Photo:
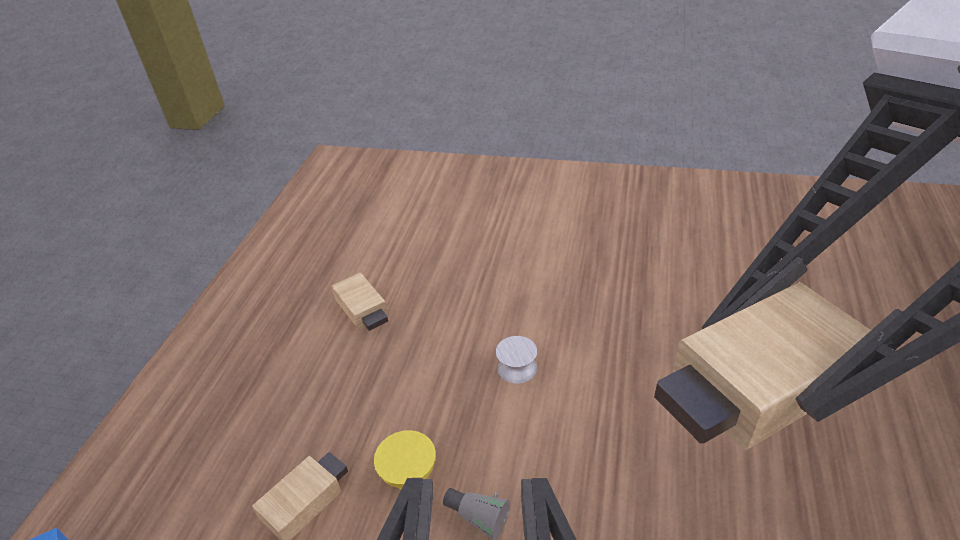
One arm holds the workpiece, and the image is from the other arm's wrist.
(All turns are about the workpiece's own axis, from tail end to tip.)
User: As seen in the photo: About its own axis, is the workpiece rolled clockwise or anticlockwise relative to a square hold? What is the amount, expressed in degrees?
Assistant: Clockwise, 11.6°
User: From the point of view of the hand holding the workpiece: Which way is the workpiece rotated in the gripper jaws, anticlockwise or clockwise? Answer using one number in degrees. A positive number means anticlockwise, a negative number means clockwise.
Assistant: 11.6
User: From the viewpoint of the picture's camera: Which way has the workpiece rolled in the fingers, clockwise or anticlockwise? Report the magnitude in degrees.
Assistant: Clockwise, 11.6°
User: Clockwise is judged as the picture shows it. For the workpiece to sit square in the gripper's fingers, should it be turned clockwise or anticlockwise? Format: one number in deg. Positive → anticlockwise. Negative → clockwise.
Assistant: 11.6
